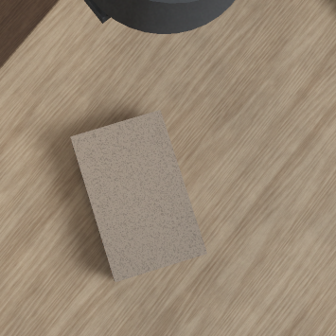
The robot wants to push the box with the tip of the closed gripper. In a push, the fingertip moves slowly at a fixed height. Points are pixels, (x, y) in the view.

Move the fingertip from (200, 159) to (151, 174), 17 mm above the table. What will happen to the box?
It slides, and turns counterclockwise by about 15° (seen from above).
